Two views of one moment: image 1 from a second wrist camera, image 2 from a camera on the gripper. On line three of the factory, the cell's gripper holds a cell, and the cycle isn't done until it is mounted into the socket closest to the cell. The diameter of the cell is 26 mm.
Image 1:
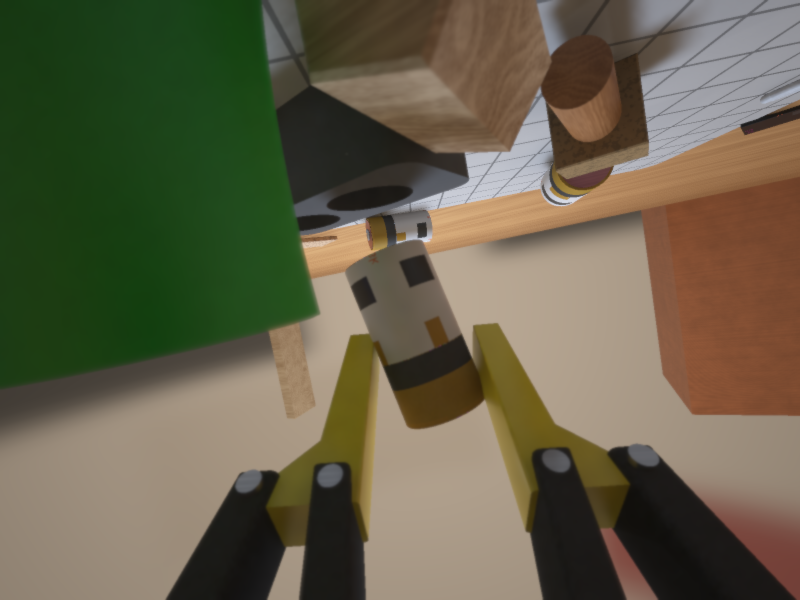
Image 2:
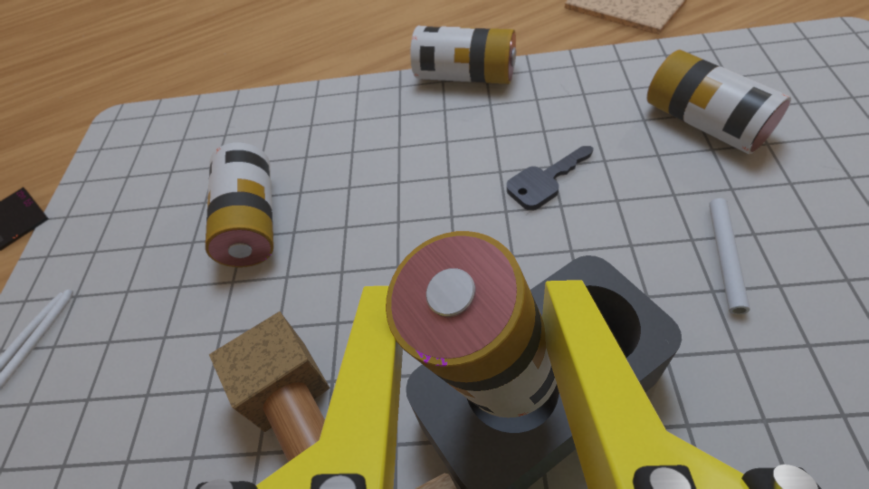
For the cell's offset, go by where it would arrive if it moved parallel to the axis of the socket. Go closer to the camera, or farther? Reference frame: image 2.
Farther.

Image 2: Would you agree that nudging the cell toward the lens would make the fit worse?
Yes

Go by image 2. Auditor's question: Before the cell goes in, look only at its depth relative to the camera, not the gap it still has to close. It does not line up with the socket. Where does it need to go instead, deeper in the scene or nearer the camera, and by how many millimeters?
Deeper in the scene, 1.8 mm

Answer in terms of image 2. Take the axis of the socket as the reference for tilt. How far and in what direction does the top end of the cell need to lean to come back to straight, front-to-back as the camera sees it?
8° away from the camera

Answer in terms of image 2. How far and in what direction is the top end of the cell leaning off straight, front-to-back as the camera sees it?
8° toward the camera

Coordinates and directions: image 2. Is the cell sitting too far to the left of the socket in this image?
Yes

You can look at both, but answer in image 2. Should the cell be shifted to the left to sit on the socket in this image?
No

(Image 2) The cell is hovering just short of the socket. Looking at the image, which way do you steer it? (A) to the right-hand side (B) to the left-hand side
A

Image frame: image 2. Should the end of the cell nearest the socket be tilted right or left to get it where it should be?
left

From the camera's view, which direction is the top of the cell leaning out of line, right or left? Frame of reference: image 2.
Left
